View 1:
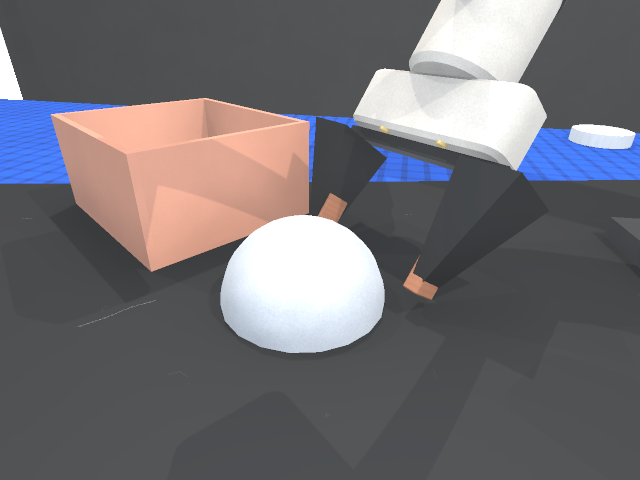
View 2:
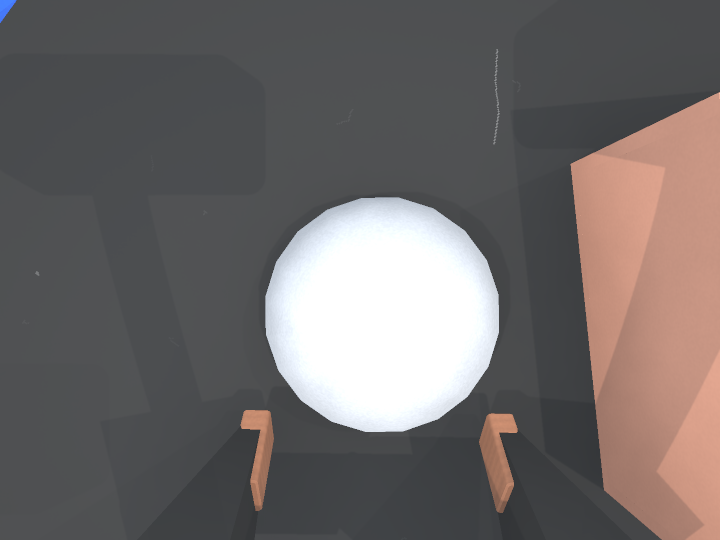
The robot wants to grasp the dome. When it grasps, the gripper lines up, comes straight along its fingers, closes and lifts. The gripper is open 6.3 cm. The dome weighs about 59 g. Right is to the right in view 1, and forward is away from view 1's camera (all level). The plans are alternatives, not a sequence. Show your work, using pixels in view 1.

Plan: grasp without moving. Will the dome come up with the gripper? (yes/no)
Open fingertips: (321, 234) and (410, 289)
Their height above the table: 0.8 cm
Way in: clear.
The fingers overlap it by 0.6 cm from their tips.
They only catch its edge, so the first finger pushes it aside.
Answer: no

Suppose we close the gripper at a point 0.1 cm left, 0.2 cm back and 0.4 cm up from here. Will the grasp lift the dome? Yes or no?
Open fingertips: (320, 230) and (410, 285)
Their height above the table: 1.2 cm
Way in: clear.
The fingers overlap it by 0.6 cm from their tips.
They only catch its edge, so the first finger pushes it aside.
Answer: No
